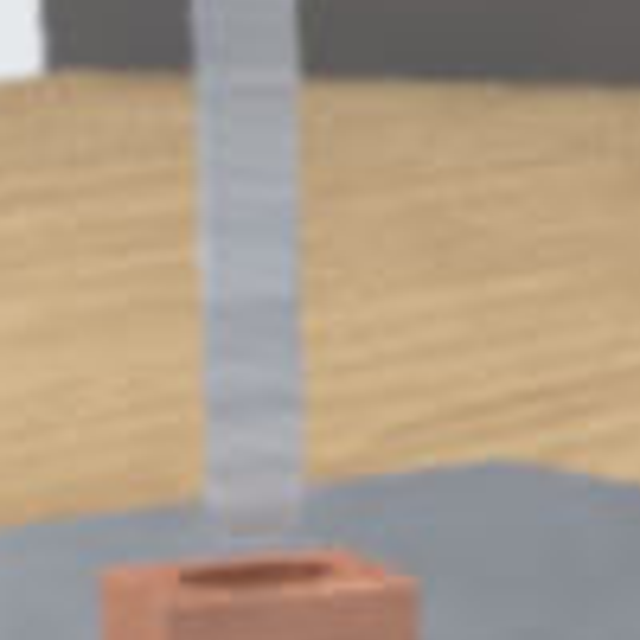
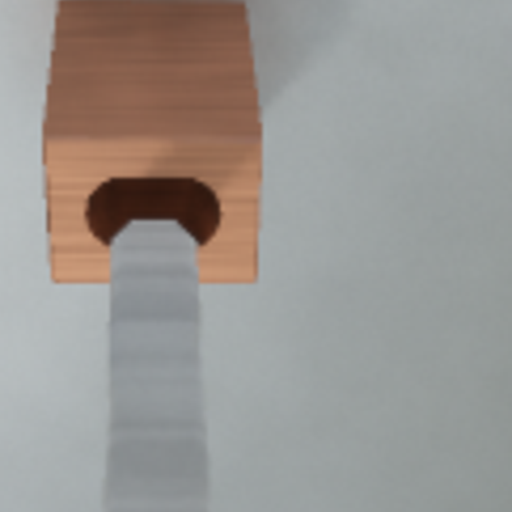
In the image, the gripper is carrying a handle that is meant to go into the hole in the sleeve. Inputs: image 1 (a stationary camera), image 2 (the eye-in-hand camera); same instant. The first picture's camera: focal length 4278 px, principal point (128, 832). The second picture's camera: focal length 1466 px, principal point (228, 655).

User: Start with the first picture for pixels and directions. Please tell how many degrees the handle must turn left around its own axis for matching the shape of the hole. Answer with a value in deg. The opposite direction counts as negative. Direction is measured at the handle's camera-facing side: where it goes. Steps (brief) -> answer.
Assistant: Across its leading end, its midline runs from (227, 544) to (286, 538)
Matched to the hole, that would run from (227, 544) to (286, 538)
So it's rolled about 0°
Answer: 0
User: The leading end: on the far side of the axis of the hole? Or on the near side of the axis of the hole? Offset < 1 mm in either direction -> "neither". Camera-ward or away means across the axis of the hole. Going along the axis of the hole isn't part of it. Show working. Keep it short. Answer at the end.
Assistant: The first picture: leading end at (257, 541), hole at (257, 573)
The second picture: leading end at (153, 227), hole at (153, 214)
Let g be the gap along the axis, d the offset away from the first picture's camera, and s the offset to the right in the first picture
s ≈ 0.0 mm
In the first picture it looks 2.7 mm out along the axis: 0.98 g + 0.18 d = 2.7
In the second picture it looks 1.3 mm out along the axis: 0.46 g + 0.83 d - 0.31 s = 1.3
Solving: g = 2.7 mm, d = 0.0 mm
Answer: neither
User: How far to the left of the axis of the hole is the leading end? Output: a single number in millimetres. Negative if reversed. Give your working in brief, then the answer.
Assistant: Leading end at (257, 541), hole at (257, 573)
Gap along the axis ≈ 2.8 mm
Pushed straight in, it lands at (257, 573)
Its miss has a component of 0.0 px left
Scale that way ≈ 11.79 px/mm
Offset = 0.0 / 11.79 = 0.0 mm
Answer: 0.0
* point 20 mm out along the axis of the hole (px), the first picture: (253, 338)
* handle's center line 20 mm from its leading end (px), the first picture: (251, 305)
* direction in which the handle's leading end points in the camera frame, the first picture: [0.03, 0.97, 0.24]
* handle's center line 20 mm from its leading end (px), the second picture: (155, 329)
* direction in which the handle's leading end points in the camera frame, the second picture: [-0.04, -0.69, 0.72]
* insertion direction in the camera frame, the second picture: [-0.04, -0.69, 0.72]
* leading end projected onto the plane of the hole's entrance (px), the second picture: (153, 214)
